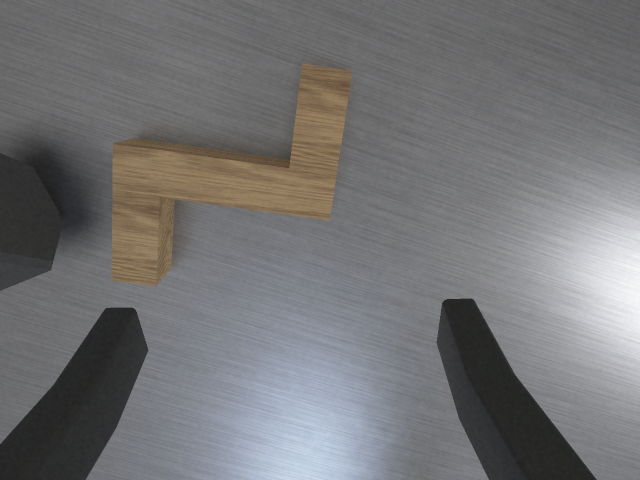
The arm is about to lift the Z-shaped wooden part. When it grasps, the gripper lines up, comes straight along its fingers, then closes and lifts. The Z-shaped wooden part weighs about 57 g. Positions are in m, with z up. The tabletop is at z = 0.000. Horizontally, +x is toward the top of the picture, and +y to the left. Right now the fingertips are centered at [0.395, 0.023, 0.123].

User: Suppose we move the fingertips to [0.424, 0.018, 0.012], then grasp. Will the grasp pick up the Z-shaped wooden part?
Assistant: No.
